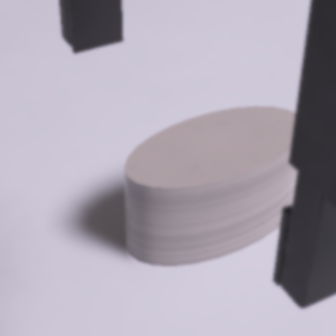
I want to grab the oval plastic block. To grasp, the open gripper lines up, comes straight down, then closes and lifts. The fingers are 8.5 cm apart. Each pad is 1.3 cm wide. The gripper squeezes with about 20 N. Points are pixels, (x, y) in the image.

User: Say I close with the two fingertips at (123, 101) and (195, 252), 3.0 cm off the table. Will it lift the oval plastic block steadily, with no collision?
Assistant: Yes
